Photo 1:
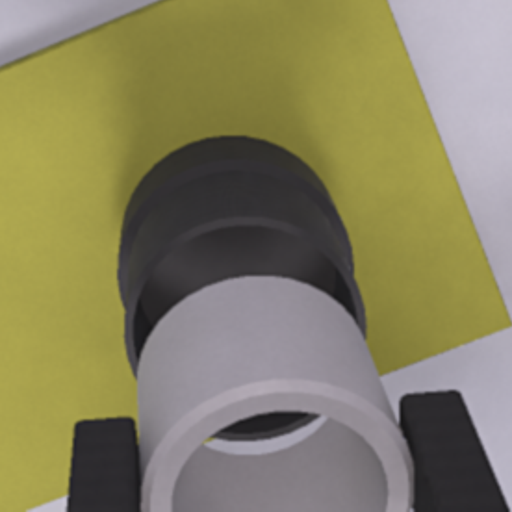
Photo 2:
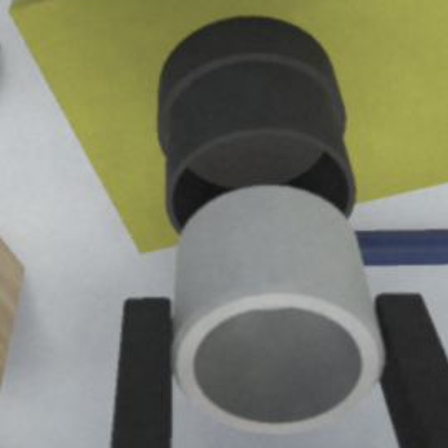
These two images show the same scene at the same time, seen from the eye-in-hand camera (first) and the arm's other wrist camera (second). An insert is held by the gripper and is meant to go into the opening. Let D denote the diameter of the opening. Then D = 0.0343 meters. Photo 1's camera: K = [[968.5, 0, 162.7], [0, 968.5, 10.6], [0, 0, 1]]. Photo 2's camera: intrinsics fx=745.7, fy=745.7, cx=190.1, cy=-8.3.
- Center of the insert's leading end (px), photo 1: [253, 378]
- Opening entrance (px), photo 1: [245, 331]
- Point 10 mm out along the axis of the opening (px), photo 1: [250, 366]
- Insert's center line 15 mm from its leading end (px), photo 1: [270, 457]
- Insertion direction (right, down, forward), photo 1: [0.00, -0.17, 0.98]
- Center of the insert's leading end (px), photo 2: [267, 258]
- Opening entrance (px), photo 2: [260, 200]
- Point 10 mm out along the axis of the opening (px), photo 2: [265, 242]
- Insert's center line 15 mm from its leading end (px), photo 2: [273, 327]
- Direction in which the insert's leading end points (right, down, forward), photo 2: [0.02, -0.42, 0.91]
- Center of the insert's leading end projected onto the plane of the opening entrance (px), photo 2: [260, 201]
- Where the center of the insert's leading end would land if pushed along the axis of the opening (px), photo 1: [245, 330]
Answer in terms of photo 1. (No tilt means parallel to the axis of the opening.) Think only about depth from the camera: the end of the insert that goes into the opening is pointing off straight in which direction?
Toward the camera
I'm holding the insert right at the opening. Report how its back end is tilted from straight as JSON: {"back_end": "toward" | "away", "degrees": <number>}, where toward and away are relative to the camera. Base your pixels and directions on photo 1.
{"back_end": "away", "degrees": 7}
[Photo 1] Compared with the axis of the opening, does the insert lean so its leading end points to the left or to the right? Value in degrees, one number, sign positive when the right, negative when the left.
-2
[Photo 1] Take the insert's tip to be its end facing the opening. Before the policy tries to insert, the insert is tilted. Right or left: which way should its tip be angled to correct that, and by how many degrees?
Right, 2 degrees
